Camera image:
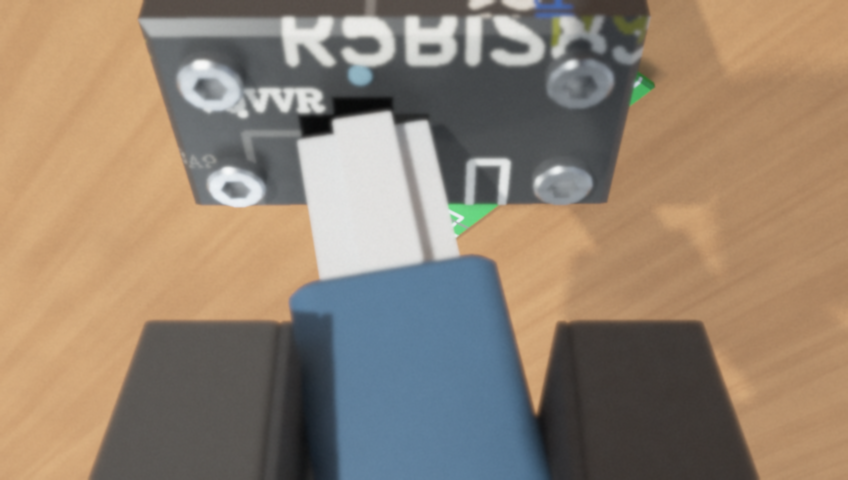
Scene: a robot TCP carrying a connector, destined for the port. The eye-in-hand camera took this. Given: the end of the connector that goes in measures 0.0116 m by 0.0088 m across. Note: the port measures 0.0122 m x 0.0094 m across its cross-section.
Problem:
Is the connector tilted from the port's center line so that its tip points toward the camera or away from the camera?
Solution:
Toward

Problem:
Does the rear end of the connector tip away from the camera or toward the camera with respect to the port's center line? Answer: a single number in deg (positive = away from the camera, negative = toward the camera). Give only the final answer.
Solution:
9

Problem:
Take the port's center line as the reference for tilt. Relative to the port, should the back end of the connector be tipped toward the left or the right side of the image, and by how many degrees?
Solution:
Toward the left side, 12 degrees

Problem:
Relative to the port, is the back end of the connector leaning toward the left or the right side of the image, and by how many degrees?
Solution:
Toward the right side, 12 degrees

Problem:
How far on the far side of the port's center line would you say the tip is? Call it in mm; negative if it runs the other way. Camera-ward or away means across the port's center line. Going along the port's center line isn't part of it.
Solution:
-2

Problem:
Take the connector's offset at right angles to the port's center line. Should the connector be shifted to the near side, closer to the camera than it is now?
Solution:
No

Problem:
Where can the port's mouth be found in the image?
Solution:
[365, 140]

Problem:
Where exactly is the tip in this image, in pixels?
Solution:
[363, 149]

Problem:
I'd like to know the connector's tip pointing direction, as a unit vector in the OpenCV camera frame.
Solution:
[-0.19, -0.87, 0.45]

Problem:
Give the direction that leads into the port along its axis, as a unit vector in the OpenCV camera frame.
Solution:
[0.00, -0.79, 0.61]

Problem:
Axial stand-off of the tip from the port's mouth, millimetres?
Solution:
3 mm

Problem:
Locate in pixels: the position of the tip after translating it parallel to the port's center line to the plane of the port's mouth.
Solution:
[365, 125]

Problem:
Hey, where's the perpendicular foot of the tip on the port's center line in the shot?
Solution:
[364, 164]
